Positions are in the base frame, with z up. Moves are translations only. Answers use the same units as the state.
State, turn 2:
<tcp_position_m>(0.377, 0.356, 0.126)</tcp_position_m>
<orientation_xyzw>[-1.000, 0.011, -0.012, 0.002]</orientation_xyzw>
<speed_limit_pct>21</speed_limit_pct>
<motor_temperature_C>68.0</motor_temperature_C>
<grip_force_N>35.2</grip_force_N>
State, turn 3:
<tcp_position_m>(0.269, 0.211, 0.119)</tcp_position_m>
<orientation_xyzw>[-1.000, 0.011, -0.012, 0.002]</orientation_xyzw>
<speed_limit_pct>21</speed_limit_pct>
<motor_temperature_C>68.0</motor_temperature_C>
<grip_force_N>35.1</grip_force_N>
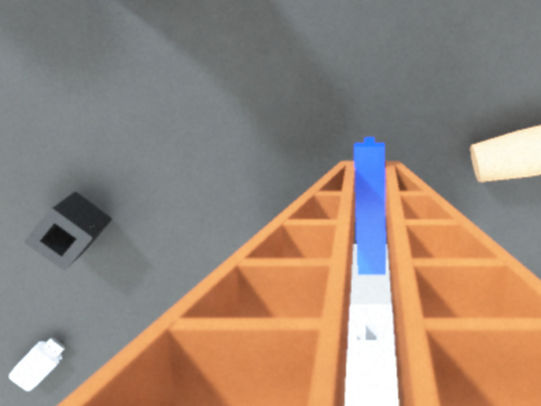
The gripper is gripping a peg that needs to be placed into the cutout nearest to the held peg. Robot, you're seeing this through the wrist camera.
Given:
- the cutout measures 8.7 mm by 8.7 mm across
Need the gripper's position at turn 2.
(0.377, 0.356, 0.126)
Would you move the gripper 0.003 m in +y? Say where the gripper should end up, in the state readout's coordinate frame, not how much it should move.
(0.269, 0.214, 0.119)
